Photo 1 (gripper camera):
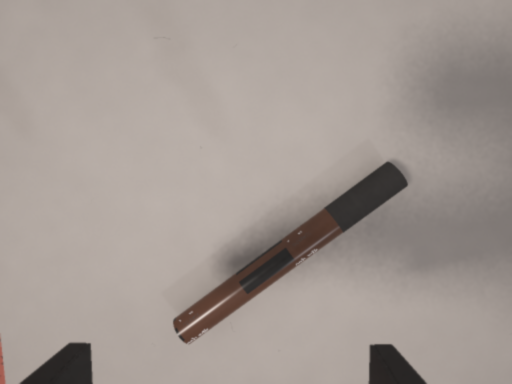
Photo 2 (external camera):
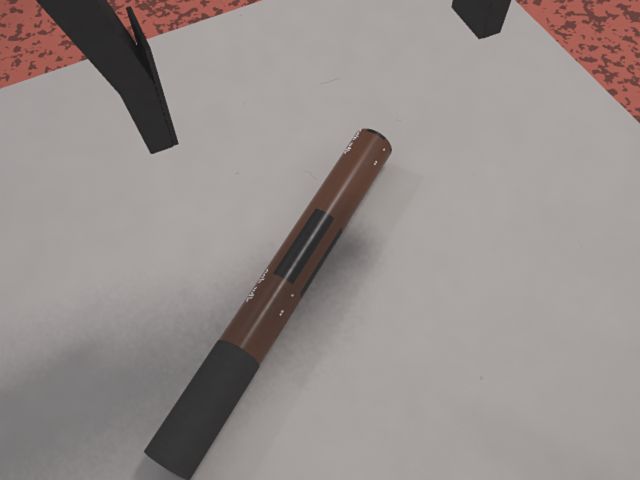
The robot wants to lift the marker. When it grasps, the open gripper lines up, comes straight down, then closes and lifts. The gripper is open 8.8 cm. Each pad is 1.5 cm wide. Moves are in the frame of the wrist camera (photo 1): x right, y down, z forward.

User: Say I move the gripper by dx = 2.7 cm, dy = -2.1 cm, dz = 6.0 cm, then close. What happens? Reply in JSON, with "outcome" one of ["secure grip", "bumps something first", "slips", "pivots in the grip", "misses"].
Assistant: {"outcome": "misses"}

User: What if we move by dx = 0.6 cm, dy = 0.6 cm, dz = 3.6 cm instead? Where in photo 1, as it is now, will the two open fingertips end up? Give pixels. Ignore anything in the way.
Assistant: (146, 337) and (354, 338)

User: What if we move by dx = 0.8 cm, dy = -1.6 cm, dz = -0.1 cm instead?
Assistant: (116, 318) and (397, 319)
